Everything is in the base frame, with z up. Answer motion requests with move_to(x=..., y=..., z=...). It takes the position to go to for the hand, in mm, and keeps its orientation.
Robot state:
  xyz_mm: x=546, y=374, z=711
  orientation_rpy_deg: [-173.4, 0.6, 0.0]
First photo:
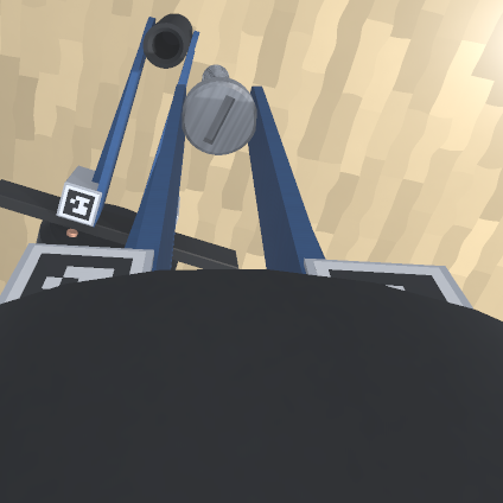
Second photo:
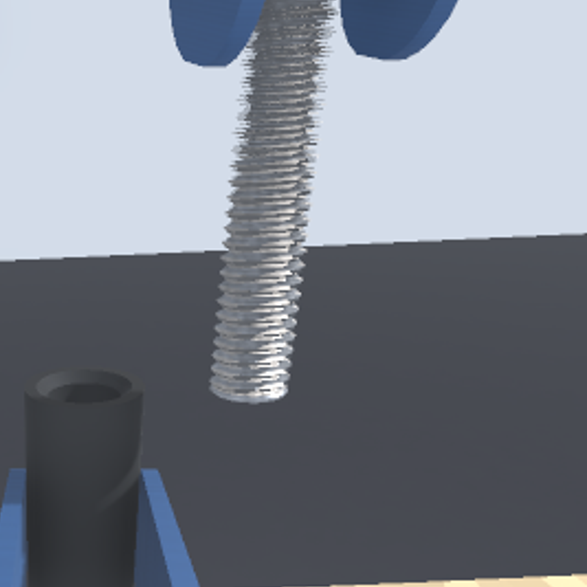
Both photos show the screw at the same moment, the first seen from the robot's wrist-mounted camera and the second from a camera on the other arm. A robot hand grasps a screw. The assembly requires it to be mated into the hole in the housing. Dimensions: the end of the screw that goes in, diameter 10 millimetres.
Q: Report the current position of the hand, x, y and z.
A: x=546, y=374, z=711
